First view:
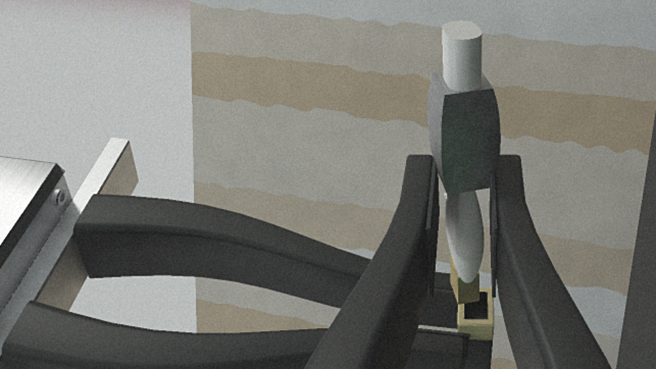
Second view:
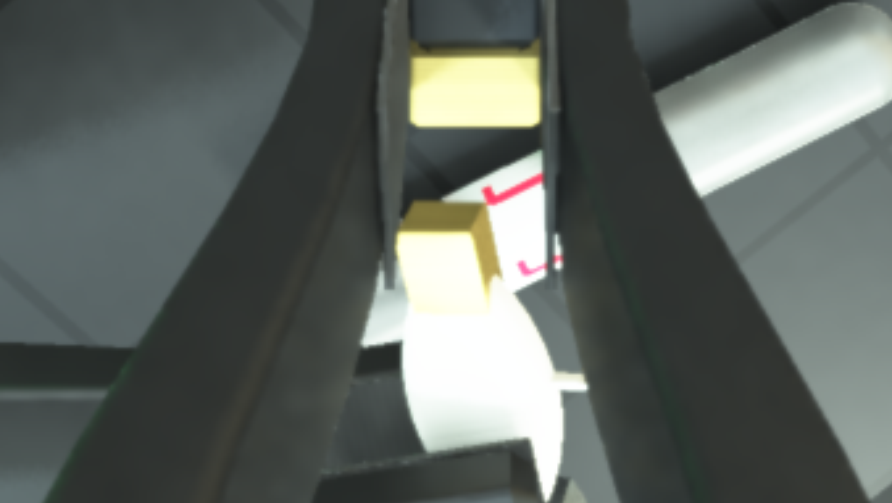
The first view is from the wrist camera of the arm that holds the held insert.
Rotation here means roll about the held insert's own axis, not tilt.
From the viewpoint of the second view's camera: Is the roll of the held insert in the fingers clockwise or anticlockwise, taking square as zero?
clockwise

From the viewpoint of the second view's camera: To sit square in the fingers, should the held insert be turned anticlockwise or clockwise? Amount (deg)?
anticlockwise, 15.9°

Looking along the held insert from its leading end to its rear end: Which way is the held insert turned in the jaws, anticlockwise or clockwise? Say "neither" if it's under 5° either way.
clockwise

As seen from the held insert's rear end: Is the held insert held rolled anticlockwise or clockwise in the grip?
anticlockwise
